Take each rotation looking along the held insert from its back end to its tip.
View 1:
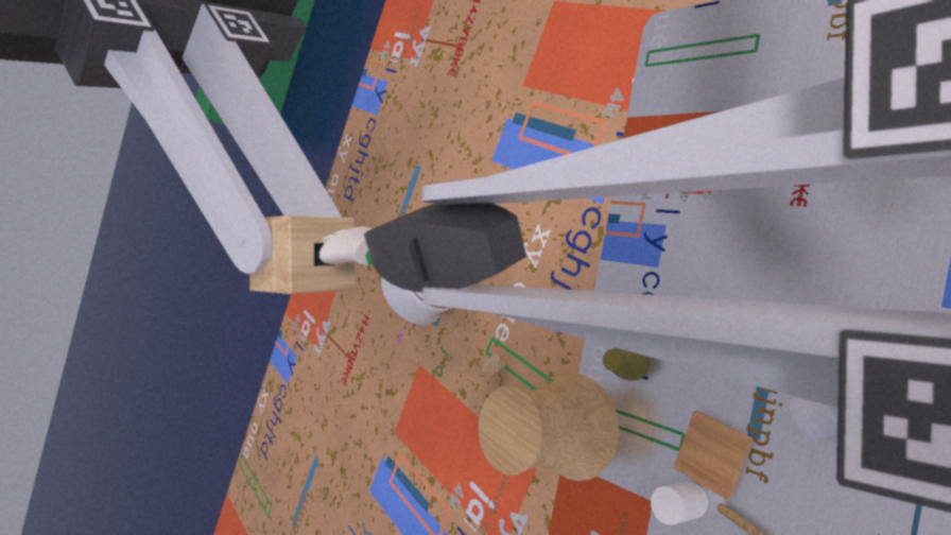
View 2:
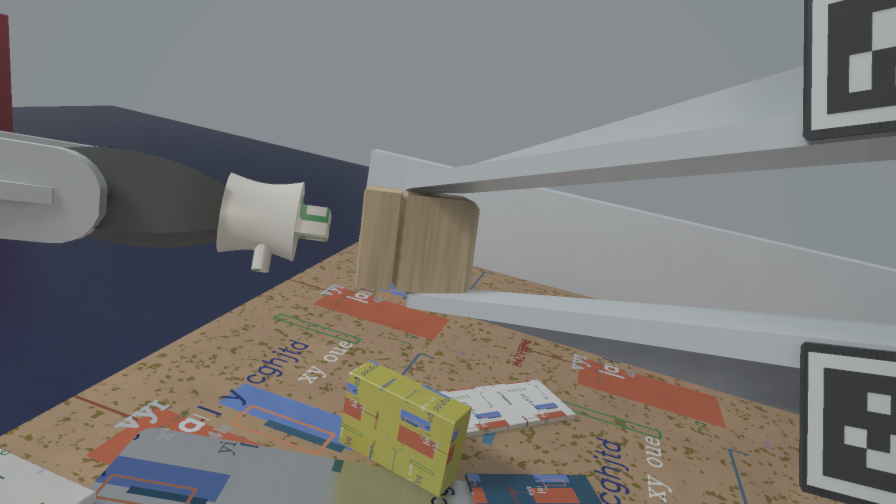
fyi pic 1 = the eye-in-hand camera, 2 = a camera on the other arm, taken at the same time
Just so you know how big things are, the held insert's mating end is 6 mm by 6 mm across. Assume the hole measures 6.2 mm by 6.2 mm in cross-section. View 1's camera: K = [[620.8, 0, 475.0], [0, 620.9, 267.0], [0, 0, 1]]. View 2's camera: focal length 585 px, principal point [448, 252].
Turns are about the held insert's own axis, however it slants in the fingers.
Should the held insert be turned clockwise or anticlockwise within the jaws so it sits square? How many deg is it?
Clockwise, 20°
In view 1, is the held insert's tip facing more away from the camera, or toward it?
Away
